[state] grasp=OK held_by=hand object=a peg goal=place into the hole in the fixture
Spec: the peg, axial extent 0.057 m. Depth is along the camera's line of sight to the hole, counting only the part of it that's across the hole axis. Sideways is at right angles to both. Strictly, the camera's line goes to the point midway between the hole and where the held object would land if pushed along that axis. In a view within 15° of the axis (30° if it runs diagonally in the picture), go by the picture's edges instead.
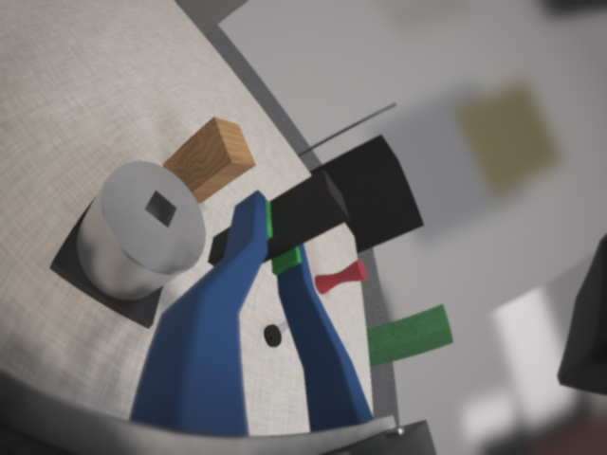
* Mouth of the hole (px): (161, 208)
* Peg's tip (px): (222, 257)
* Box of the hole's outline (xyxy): [144, 189, 177, 228]
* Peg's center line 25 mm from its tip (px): (265, 233)
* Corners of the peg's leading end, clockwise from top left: (213, 236), (235, 253), (232, 278), (207, 262)
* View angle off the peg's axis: 51°
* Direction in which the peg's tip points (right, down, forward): [-0.83, 0.45, 0.32]
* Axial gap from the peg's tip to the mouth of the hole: 17.9 mm
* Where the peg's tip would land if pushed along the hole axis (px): (198, 271)
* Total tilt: 0°
